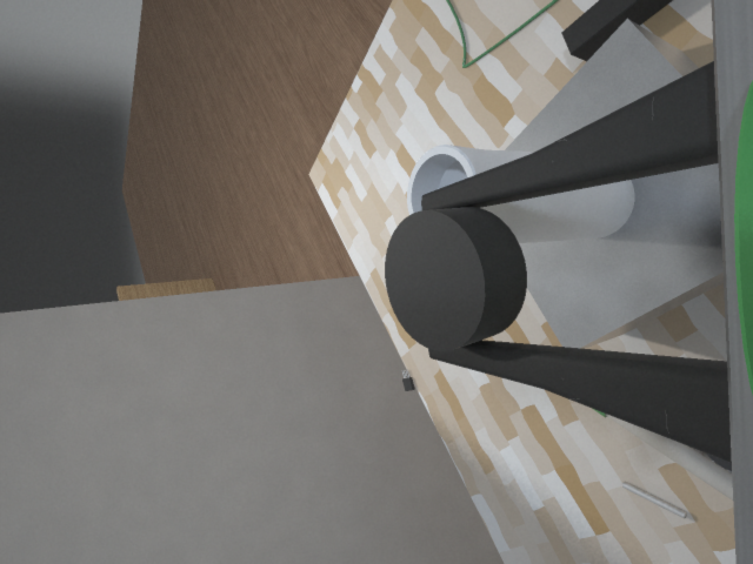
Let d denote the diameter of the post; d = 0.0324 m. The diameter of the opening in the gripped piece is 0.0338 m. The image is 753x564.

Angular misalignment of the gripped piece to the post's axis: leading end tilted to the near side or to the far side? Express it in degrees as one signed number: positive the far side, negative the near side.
-1
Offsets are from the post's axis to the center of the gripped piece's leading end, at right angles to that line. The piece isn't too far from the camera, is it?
No, it isn't.
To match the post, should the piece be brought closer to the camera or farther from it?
Farther
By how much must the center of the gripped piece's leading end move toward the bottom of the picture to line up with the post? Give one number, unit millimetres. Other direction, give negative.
-24.2
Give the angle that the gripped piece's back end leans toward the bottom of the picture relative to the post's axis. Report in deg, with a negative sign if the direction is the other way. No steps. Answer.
3
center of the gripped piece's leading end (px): x=471, y=273
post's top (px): x=438, y=195
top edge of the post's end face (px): x=437, y=147
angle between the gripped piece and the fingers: 93°
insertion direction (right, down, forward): [0.78, -0.09, 0.61]
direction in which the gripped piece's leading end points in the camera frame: [0.79, -0.15, 0.59]
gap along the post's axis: 10.1 mm
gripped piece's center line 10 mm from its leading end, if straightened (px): x=446, y=276
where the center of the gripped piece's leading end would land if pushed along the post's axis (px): x=493, y=270
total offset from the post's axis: 32.6 mm
